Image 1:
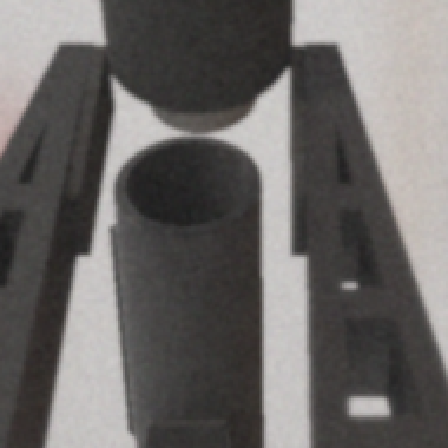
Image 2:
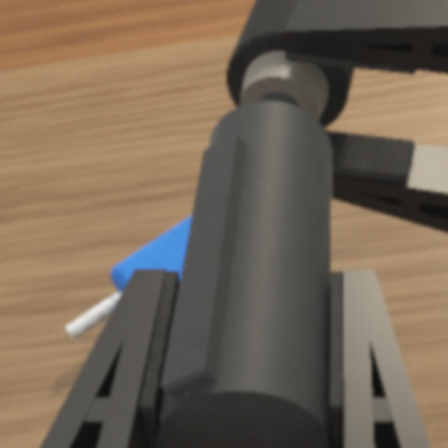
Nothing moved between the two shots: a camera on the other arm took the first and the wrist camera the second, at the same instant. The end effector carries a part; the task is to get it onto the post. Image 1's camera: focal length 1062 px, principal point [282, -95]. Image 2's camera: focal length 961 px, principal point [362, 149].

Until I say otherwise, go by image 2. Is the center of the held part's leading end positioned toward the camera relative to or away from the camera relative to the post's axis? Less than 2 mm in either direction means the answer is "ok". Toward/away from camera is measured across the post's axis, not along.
Toward
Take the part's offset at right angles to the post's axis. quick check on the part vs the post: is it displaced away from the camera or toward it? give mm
toward the camera, 3 mm
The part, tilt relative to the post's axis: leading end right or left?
Left
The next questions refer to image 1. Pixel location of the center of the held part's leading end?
[187, 181]
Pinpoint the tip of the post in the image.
[204, 120]
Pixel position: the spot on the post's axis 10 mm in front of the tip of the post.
[208, 172]
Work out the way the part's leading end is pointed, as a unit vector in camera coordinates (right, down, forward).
[0.00, -0.89, -0.45]
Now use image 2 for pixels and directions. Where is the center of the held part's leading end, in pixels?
[270, 150]
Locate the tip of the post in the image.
[273, 126]
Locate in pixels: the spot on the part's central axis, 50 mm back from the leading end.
[248, 393]
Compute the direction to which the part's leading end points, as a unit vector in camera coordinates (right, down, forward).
[-0.02, -0.61, 0.79]
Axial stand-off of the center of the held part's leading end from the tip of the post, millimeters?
10 mm
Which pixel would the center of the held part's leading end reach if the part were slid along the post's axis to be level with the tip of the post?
[281, 114]
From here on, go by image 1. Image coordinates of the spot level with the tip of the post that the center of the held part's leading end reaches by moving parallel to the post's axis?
[183, 128]
